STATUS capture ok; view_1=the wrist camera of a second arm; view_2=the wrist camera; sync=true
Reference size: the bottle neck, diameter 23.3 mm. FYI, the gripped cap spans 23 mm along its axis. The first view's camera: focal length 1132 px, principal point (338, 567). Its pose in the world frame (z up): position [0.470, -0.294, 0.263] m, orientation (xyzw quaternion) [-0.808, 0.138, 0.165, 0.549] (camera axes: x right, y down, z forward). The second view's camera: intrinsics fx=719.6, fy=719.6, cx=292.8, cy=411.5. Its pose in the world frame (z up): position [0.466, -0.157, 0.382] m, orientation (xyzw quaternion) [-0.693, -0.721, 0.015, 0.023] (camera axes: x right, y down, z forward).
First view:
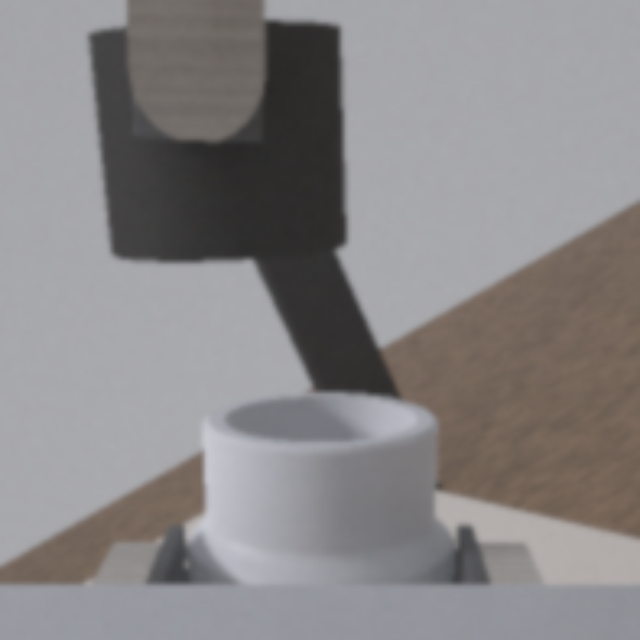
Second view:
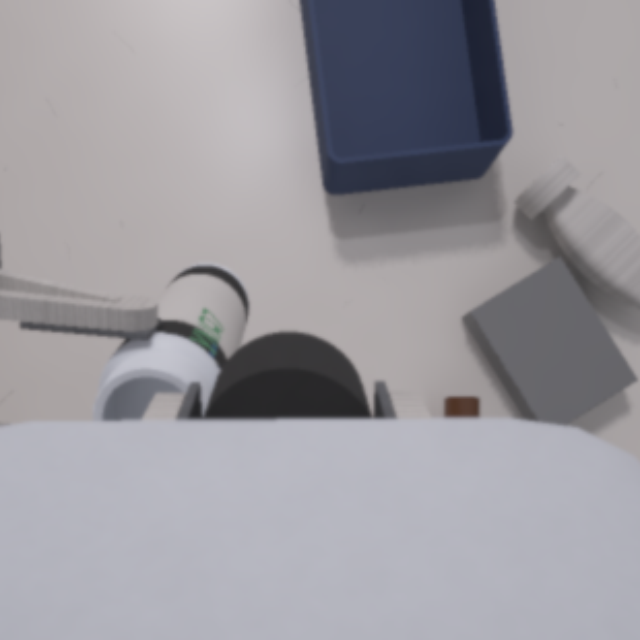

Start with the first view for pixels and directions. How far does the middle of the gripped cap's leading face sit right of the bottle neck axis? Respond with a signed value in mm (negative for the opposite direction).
-9.3

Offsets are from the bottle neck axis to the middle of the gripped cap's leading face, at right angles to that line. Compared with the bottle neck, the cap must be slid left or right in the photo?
Right

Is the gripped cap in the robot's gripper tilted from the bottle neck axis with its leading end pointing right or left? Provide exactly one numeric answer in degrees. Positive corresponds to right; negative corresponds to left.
2

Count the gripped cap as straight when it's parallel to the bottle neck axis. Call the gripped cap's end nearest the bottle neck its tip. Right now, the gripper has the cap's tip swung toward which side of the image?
Right

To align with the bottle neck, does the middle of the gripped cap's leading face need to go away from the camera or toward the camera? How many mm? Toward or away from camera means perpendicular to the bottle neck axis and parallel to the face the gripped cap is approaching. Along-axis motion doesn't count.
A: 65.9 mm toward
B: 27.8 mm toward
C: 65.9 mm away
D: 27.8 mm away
B

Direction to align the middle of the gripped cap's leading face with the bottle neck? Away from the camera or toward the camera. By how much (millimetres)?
Toward, 27.8 mm
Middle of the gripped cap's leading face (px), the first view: (230, 249)
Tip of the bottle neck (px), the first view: (320, 417)
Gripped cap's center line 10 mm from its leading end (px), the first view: (224, 158)
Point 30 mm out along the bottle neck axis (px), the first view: (319, 89)
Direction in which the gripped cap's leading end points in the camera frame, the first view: [0.04, 0.93, 0.36]
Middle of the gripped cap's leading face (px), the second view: (288, 406)
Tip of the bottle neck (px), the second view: (149, 421)
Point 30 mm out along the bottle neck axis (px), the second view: (114, 492)
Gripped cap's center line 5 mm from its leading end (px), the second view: (288, 415)
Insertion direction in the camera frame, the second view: [0.00, -0.37, 0.93]
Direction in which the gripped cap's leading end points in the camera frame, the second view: [0.00, -0.34, 0.94]
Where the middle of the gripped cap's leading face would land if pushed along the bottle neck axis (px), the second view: (289, 381)
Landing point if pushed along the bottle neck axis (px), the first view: (234, 364)
